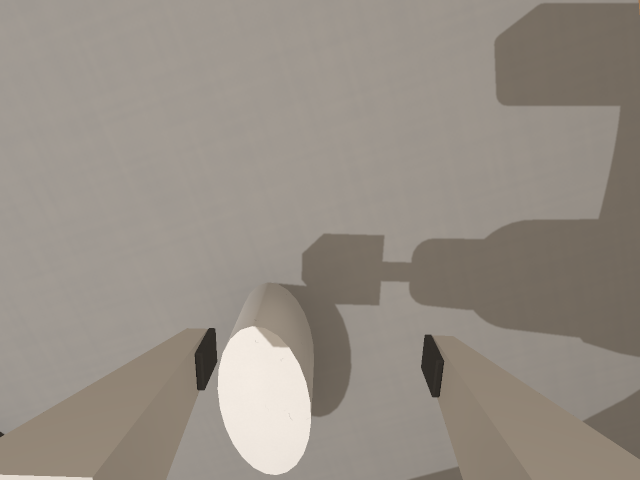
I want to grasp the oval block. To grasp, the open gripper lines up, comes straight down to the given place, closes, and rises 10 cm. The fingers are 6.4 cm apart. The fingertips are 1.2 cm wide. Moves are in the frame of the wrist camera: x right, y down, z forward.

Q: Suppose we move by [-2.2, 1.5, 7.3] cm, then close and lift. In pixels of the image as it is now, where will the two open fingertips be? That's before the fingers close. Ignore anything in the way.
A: [209, 336] and [339, 340]

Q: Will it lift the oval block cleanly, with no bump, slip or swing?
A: Yes
